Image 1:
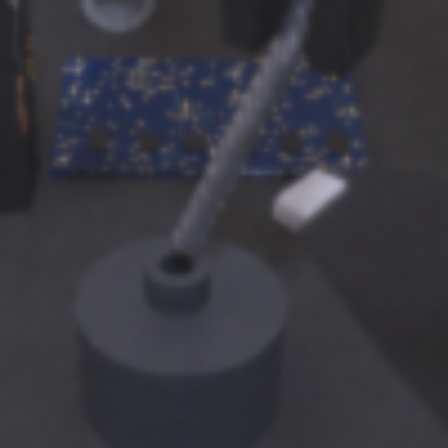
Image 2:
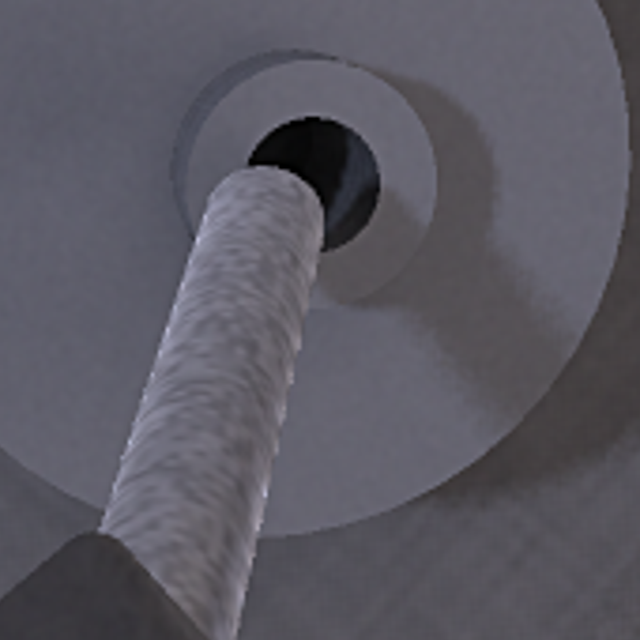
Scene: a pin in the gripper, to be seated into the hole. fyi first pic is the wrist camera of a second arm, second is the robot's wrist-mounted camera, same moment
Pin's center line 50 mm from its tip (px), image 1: (278, 68)
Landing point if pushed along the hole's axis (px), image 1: (185, 274)
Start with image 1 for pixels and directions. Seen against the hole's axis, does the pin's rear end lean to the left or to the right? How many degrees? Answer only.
Right, 19.8 degrees
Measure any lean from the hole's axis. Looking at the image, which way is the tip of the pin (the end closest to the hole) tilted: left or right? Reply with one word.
left
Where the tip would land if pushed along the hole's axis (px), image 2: (245, 196)
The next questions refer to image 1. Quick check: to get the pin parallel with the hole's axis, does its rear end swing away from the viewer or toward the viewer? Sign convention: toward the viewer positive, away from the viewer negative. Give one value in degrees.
-8.2
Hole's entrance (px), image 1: (177, 264)
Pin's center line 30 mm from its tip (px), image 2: (188, 499)
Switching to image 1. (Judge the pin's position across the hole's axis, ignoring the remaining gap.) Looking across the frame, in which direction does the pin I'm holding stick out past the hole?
To the right.
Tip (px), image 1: (185, 242)
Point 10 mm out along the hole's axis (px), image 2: (340, 208)
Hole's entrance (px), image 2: (311, 185)
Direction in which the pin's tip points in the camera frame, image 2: [0.21, -0.42, 0.88]
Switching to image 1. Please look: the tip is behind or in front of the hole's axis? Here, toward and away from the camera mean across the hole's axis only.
In front
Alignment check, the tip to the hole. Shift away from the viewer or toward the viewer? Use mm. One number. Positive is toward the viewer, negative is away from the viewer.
-3
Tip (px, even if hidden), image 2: (266, 216)
